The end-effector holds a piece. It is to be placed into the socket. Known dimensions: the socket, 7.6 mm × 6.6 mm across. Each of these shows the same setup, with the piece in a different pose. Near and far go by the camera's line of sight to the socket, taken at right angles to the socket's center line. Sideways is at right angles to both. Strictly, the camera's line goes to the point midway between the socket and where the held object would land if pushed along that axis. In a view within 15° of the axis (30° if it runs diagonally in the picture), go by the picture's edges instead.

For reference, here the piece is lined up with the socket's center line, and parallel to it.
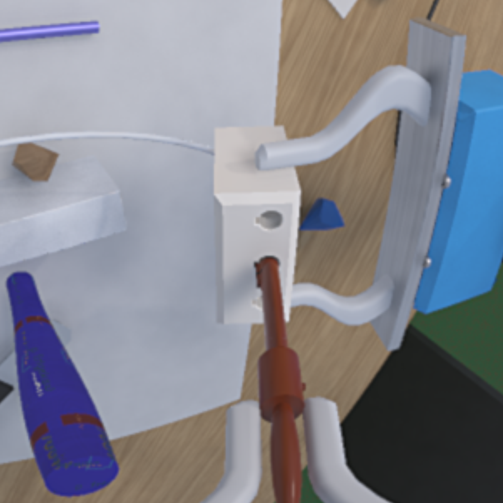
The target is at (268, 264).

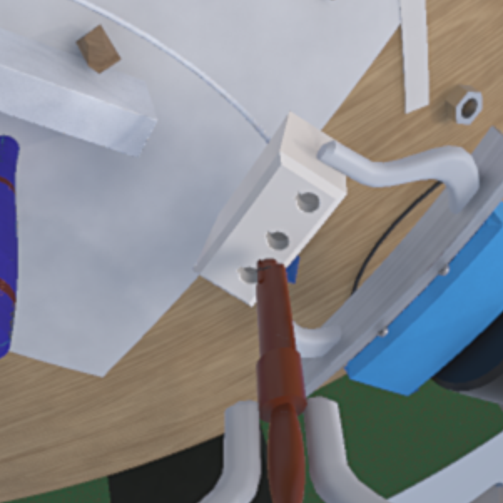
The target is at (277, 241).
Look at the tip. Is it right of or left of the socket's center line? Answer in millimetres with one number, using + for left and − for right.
1

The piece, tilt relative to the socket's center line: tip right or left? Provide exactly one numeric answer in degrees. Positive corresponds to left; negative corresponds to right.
12

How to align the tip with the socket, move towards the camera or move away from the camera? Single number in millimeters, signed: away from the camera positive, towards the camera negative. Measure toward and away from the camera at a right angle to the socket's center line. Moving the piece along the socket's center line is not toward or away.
-4

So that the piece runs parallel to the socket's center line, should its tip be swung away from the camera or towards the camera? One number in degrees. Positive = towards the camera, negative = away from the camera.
-6

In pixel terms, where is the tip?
(268, 264)

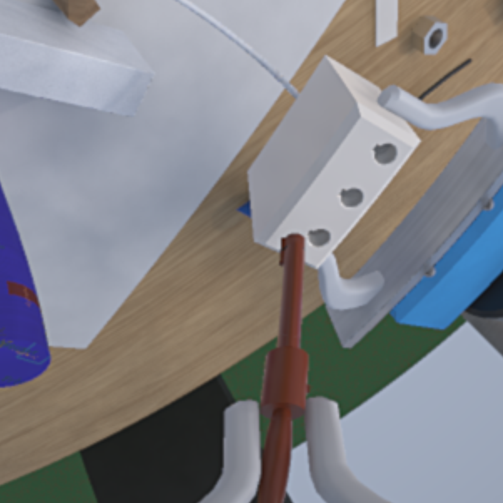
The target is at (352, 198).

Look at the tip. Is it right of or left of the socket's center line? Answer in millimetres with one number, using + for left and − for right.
19

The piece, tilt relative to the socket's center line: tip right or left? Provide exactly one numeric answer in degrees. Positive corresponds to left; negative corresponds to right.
-11

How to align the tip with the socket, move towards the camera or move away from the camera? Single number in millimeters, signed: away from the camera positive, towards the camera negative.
-3

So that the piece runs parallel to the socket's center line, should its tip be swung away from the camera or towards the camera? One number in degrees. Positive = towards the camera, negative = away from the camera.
-10

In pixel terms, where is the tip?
(294, 239)

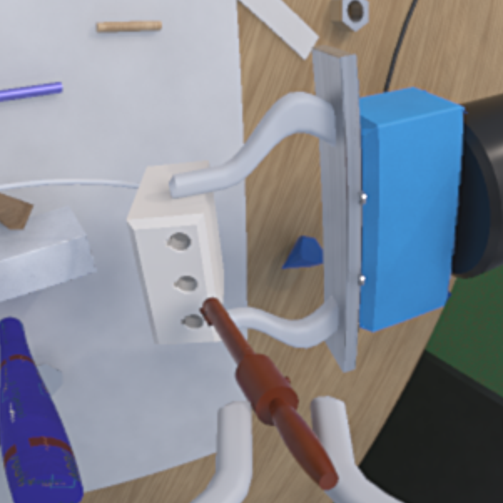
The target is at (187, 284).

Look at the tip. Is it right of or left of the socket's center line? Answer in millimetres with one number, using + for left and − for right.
-8

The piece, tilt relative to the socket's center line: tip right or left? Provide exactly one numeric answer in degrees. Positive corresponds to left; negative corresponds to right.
18

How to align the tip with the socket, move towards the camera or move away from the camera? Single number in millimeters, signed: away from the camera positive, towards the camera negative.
-1

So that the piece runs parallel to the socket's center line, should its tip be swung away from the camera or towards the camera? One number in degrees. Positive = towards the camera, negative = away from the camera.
11

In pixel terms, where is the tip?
(210, 305)

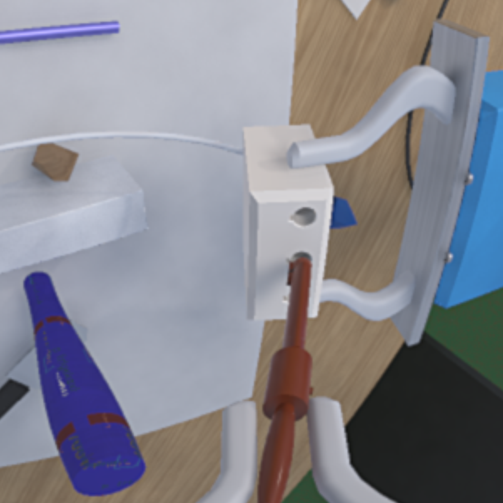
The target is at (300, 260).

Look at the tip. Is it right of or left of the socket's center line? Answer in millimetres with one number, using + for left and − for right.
0

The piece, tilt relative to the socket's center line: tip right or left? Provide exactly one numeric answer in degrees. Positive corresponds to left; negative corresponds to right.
-10

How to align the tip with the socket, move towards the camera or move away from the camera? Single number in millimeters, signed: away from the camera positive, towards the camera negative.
1

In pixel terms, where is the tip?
(302, 264)

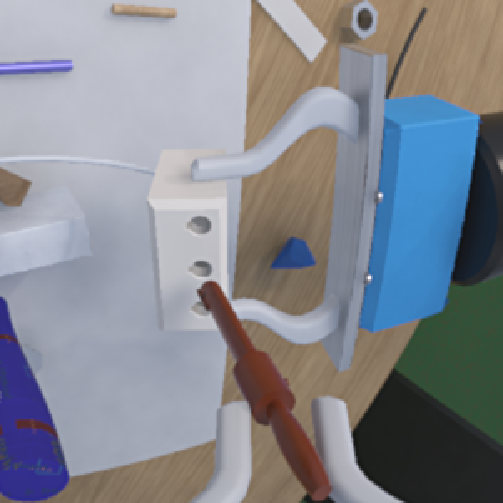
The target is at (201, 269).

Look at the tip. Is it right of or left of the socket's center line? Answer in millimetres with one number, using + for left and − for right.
-3

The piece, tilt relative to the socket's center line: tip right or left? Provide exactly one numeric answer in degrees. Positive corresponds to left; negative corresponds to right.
18

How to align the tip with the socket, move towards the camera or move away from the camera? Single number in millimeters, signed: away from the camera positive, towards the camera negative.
0

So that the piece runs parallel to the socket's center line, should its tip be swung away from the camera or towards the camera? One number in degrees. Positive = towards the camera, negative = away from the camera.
2

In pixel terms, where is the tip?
(209, 288)

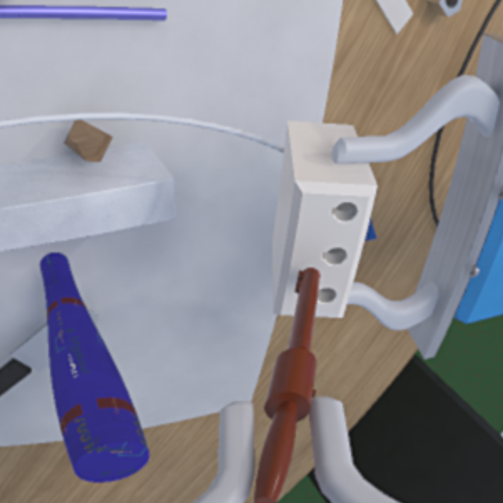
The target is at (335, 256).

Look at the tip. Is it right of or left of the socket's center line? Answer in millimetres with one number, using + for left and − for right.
8

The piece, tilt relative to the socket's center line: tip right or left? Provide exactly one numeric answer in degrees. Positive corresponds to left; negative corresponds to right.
-8

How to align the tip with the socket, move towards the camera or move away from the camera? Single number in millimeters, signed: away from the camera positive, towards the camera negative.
-2

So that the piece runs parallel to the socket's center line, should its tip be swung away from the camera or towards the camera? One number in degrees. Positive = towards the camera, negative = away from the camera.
5

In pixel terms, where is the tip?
(310, 274)

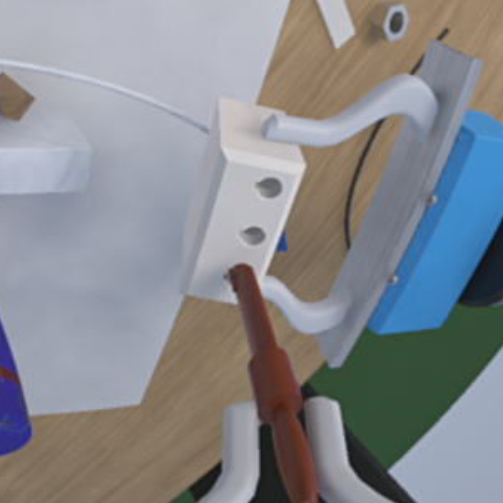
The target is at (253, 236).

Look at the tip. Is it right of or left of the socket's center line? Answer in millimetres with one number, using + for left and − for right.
4

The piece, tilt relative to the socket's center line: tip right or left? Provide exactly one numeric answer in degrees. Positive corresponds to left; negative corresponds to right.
8

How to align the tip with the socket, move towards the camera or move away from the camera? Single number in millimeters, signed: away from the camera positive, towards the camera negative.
-11

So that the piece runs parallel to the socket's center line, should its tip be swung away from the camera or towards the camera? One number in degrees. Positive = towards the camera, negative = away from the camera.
-2

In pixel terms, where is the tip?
(240, 270)
